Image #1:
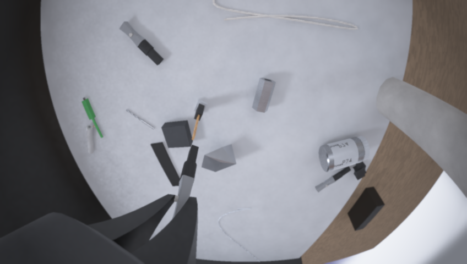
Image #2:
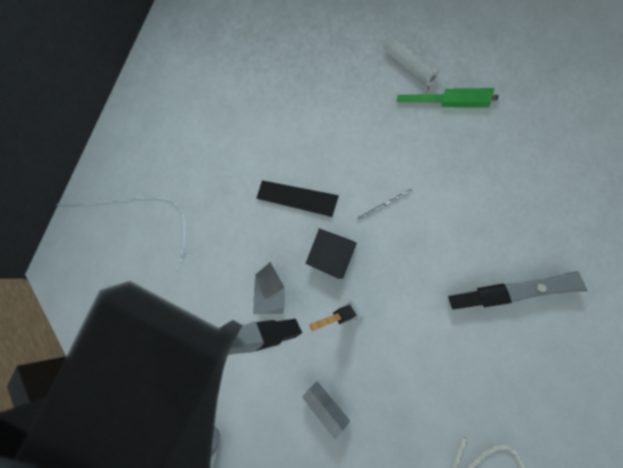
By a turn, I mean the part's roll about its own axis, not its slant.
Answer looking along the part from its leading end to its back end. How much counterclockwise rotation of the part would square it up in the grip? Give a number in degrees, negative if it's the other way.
-25.7
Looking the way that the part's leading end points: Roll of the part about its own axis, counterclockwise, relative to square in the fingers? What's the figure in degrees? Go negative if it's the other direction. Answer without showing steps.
-25.7
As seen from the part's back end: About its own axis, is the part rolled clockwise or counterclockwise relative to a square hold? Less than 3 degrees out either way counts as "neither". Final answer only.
clockwise
